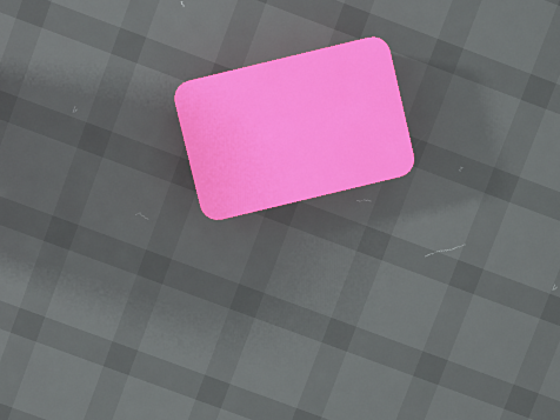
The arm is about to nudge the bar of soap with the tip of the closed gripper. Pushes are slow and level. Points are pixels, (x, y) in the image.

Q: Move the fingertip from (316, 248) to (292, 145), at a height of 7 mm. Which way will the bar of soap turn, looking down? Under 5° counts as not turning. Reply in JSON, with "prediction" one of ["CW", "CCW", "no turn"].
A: {"prediction": "no turn"}
